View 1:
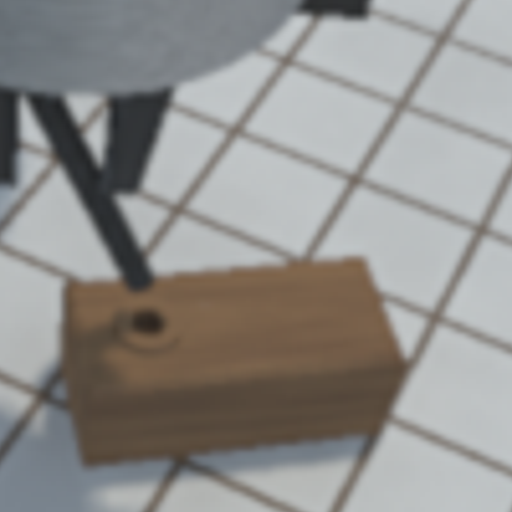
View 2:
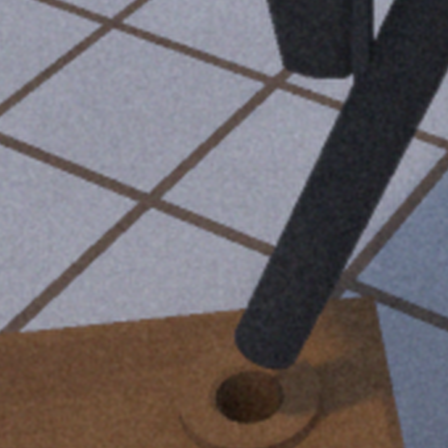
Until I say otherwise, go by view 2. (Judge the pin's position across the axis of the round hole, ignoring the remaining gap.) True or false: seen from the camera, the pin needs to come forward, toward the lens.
False
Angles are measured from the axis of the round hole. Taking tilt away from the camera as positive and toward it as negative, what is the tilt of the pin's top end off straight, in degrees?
+2°
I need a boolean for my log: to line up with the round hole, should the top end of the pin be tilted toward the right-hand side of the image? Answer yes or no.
no
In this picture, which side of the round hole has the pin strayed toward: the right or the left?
It has strayed toward the right.
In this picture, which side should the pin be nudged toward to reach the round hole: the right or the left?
It should be nudged toward the left.
